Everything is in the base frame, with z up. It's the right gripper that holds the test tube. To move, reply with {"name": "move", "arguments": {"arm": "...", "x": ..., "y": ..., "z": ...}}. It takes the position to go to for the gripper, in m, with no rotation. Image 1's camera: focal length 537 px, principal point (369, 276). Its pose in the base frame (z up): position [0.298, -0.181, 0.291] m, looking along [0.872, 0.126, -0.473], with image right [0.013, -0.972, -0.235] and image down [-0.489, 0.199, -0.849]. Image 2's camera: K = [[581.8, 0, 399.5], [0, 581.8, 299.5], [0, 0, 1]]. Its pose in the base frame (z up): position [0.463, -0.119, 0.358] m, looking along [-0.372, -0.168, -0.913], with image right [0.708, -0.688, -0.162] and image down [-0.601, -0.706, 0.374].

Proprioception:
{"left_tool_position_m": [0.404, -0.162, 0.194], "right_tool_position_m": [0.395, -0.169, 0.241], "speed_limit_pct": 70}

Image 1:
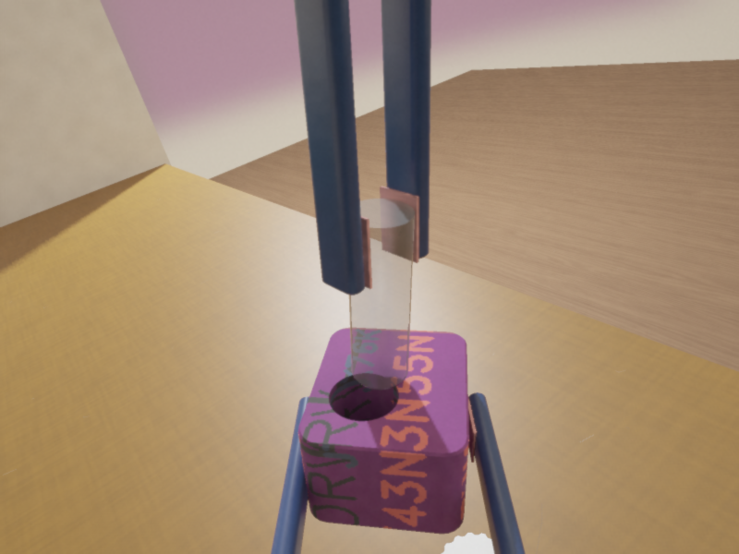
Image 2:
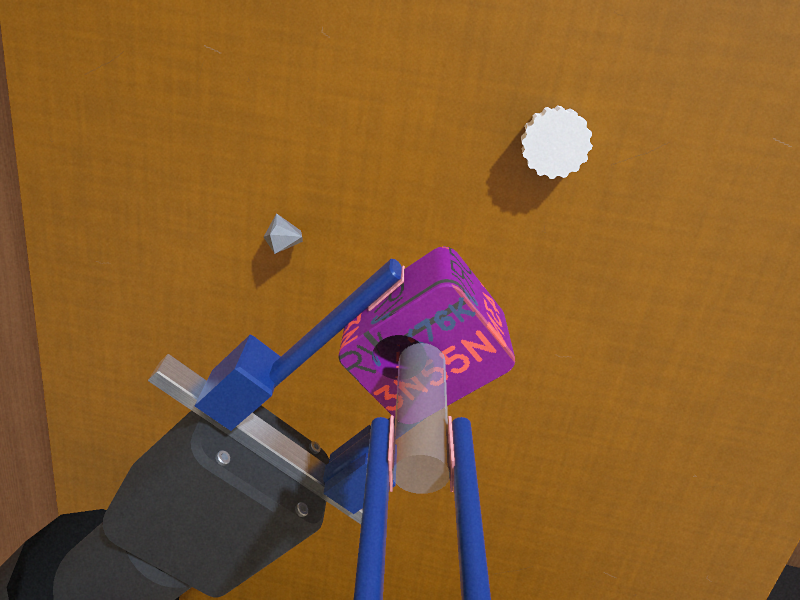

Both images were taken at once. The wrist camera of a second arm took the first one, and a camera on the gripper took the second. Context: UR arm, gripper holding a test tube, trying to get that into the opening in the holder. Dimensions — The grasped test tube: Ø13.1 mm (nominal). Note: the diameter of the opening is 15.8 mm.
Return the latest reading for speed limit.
70%

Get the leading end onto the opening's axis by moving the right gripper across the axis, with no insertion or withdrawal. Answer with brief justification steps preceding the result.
Now at [0.395, -0.169, 0.241]
Move by [-0.005, 0.004, 0.001]
x: 0.395 - 0.005 = 0.390
y: -0.169 + 0.004 = -0.165
z: 0.241 + 0.001 = 0.242
Final answer: {"name": "move", "arguments": {"arm": "right", "x": 0.390, "y": -0.165, "z": 0.242}}
